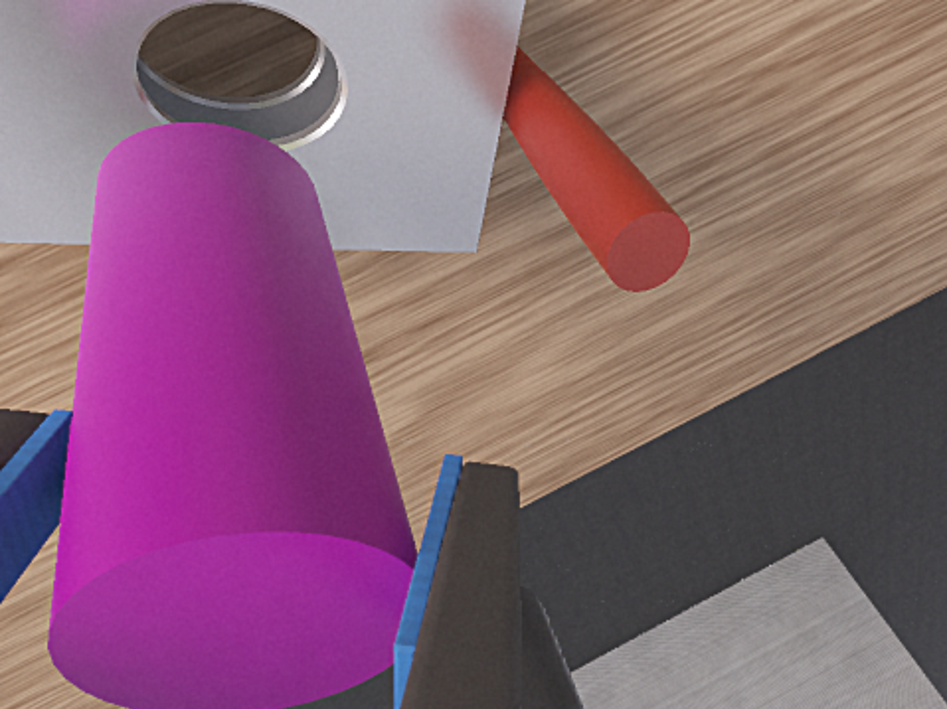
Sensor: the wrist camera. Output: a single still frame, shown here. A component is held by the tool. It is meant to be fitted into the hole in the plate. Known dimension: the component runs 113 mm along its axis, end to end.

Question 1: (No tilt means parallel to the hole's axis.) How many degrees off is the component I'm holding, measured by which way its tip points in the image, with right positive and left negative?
4°
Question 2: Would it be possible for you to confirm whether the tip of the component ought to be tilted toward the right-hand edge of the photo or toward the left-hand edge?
It ought to be tilted toward the left-hand edge.
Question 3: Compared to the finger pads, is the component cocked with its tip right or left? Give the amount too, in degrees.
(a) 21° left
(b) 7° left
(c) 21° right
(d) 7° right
a
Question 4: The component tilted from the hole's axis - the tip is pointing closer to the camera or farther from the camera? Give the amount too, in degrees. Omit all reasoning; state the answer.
6° farther
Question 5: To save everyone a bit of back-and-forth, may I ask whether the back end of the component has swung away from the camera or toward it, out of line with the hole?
Toward
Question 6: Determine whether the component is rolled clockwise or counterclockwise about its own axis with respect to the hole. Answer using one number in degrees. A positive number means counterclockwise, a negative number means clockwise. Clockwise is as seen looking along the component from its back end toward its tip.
-1
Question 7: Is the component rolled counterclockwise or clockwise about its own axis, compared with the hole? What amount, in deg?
1° clockwise
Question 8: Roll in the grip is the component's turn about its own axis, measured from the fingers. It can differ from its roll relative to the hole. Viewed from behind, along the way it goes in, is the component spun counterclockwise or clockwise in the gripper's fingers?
clockwise
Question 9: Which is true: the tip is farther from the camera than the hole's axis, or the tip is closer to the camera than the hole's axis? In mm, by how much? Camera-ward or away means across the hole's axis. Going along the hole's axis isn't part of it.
7.2 mm farther
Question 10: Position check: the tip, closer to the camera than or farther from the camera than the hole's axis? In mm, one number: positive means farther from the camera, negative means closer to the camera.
+7.2
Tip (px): [212, 198]
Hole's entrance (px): [245, 81]
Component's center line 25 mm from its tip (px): [218, 258]
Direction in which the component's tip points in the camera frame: [-0.35, -0.63, 0.70]
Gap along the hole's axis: 30.7 mm
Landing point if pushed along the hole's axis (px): [191, 125]
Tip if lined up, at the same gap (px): [271, 149]
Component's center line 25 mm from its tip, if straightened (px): [233, 268]
